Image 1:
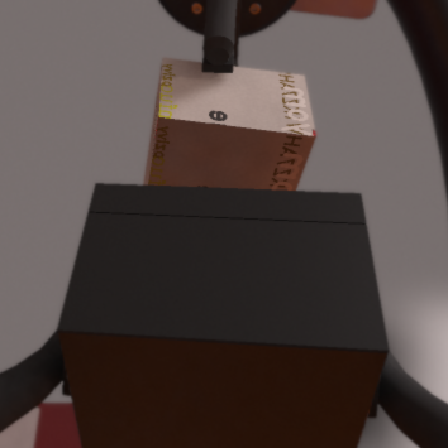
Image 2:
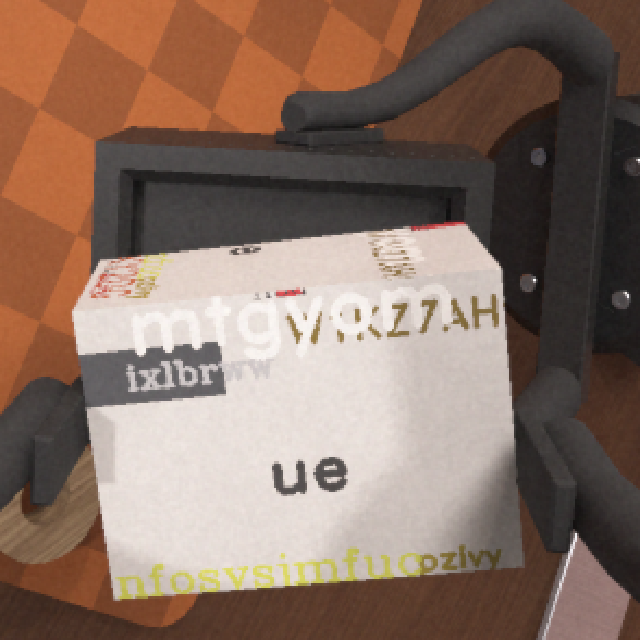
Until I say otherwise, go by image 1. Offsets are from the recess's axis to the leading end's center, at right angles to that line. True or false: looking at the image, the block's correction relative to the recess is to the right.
True

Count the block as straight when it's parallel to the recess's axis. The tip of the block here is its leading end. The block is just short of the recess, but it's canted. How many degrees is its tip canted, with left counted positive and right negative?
-3°

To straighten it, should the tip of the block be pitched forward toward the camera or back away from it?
The tip should be pitched forward toward the camera.

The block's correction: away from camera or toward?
Away from the camera.

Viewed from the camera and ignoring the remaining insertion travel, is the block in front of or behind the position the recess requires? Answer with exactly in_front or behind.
in_front
